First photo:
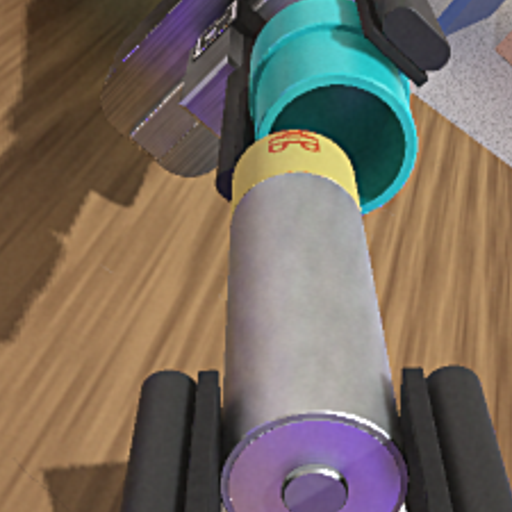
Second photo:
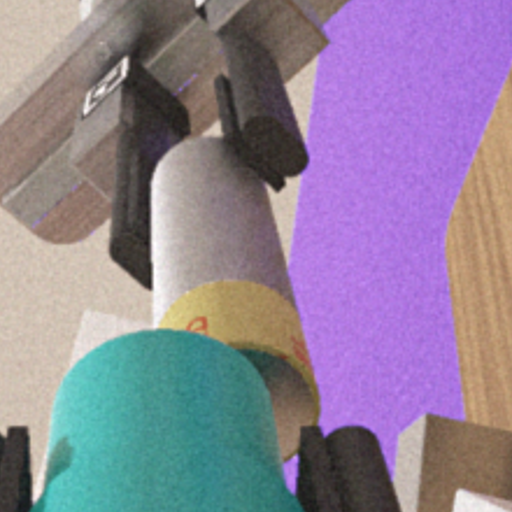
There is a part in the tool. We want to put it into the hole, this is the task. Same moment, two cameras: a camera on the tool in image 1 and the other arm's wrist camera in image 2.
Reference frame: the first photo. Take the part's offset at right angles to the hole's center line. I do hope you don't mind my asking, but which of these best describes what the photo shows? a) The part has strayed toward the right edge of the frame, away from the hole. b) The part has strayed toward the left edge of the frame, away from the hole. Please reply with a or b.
b
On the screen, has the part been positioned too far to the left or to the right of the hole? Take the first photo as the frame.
It has been positioned too far to the left.
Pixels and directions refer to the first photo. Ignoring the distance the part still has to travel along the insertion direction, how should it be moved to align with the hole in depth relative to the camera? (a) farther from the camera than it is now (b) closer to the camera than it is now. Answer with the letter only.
b
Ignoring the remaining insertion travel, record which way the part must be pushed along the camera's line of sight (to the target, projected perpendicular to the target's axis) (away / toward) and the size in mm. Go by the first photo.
Toward, 5.7 mm
